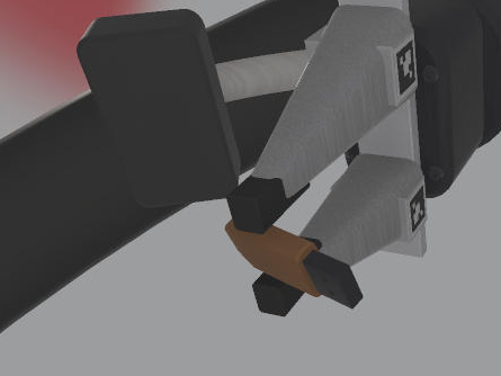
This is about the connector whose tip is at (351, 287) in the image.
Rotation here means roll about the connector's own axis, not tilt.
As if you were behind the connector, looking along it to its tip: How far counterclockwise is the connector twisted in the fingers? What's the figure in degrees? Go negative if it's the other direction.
-15
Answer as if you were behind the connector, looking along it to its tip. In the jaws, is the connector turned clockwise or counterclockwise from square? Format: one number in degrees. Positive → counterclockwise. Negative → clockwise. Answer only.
-15
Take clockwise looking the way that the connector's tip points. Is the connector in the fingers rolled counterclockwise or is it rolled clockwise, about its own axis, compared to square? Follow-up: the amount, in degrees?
Clockwise, 15 degrees
